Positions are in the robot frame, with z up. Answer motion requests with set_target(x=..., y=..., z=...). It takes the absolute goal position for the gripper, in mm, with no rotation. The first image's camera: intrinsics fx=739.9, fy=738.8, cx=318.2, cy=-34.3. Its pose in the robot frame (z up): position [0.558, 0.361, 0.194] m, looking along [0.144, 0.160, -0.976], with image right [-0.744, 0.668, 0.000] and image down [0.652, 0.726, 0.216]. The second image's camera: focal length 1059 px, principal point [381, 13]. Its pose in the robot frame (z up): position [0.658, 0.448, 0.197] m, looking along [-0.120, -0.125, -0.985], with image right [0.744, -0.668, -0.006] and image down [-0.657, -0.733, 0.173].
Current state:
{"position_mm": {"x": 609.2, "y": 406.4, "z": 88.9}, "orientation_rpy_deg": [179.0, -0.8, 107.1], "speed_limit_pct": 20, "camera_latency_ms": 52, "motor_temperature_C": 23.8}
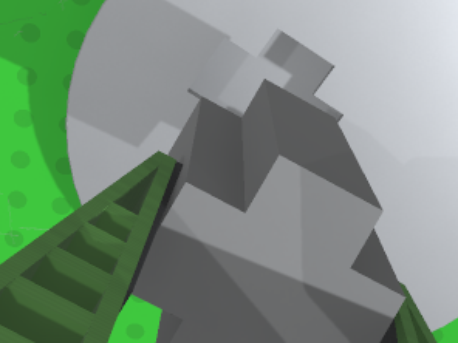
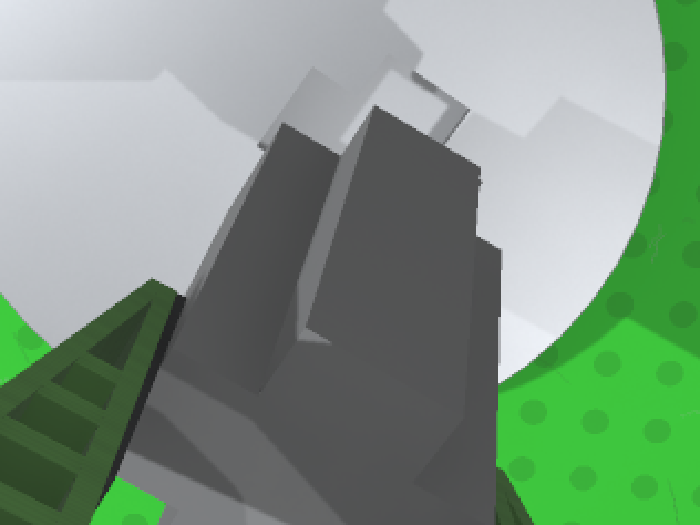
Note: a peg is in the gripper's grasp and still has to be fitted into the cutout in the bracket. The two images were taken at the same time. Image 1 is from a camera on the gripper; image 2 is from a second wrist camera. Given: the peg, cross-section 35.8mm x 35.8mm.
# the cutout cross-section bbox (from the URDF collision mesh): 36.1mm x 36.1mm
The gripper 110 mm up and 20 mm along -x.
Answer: set_target(x=589.2, y=406.4, z=198.9)
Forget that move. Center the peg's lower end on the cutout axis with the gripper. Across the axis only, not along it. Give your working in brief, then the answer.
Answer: Now at {"x": 609.2, "y": 406.4, "z": 88.9}
Move by {"x": -0.4, "y": -1.1, "z": 0.0}
x: 609.2 - 0.4 = 608.8
y: 406.4 - 1.1 = 405.3
z: 88.9 + 0.0 = 88.9
So: set_target(x=608.8, y=405.3, z=88.9)
